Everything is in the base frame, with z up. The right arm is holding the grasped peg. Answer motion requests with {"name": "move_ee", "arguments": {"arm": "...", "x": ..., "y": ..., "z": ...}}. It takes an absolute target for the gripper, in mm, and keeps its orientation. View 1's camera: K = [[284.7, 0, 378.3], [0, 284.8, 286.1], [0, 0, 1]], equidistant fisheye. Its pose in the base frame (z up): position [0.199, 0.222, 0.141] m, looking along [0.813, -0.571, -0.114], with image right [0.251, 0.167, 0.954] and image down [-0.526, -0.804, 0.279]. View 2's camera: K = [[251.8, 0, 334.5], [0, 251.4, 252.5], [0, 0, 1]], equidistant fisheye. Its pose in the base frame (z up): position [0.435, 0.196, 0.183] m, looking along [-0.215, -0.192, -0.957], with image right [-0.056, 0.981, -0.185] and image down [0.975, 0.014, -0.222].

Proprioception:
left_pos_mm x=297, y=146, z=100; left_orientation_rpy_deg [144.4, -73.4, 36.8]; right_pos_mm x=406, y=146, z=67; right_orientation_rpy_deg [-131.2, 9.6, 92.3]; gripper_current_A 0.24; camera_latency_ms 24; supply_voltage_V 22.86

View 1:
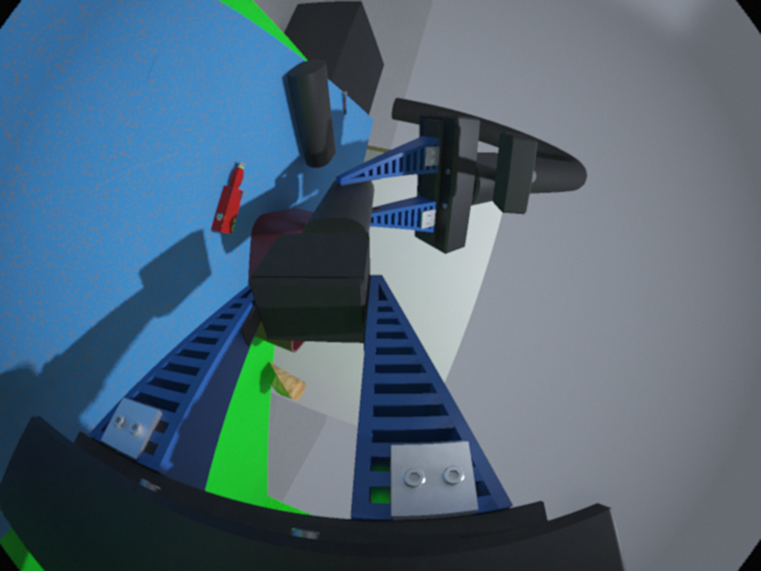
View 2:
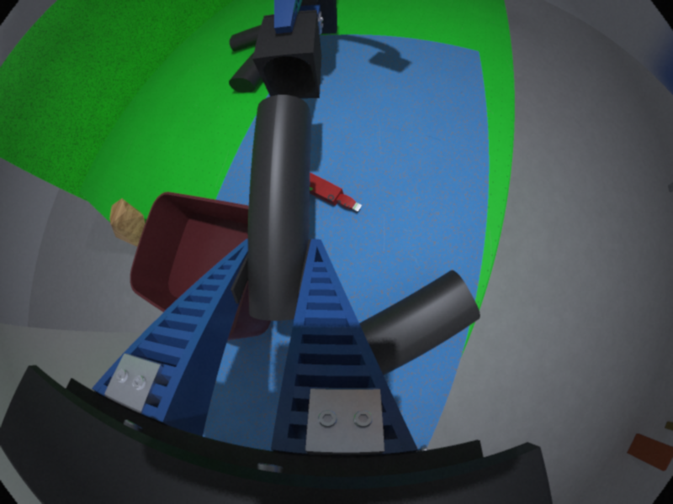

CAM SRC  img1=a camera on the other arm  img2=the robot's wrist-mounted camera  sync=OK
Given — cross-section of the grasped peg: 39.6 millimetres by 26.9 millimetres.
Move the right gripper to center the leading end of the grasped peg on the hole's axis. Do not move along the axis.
{"name": "move_ee", "arguments": {"arm": "right", "x": 406, "y": 146, "z": 67}}
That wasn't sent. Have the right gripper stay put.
{"name": "move_ee", "arguments": {"arm": "right", "x": 406, "y": 146, "z": 67}}
